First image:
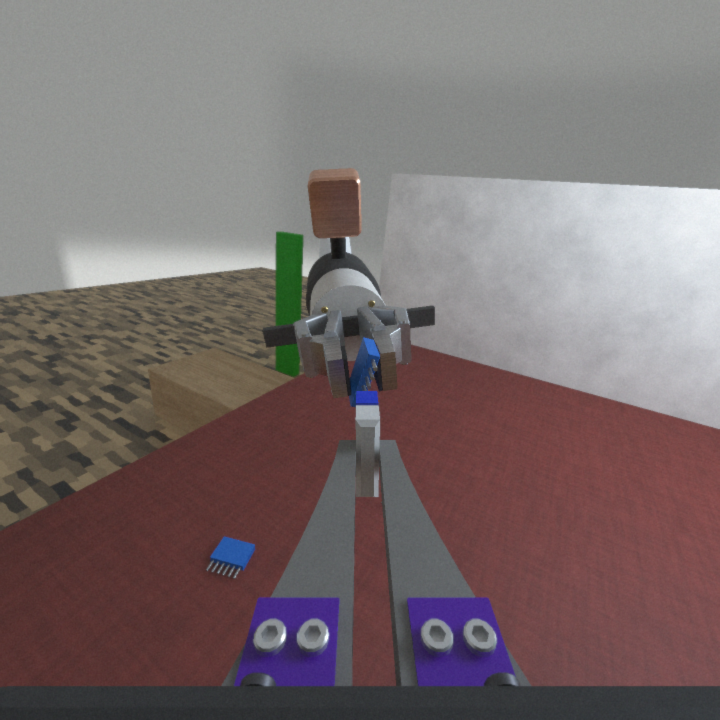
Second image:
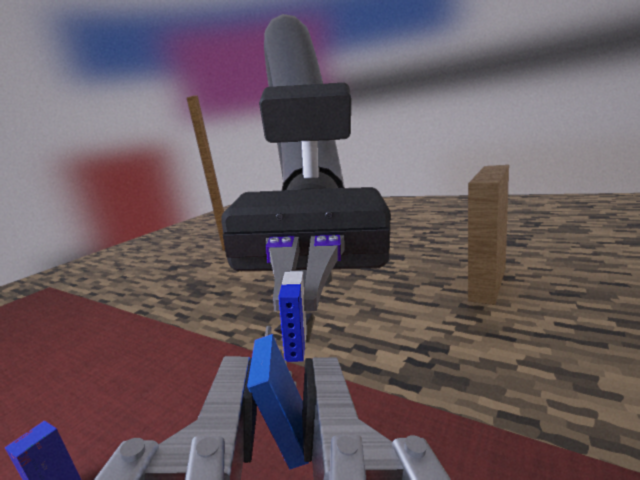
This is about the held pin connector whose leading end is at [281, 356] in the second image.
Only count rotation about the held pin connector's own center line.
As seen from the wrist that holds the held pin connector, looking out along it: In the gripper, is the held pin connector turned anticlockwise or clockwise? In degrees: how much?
23 degrees anticlockwise

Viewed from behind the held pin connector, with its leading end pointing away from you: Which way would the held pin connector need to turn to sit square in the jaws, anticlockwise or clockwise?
Clockwise
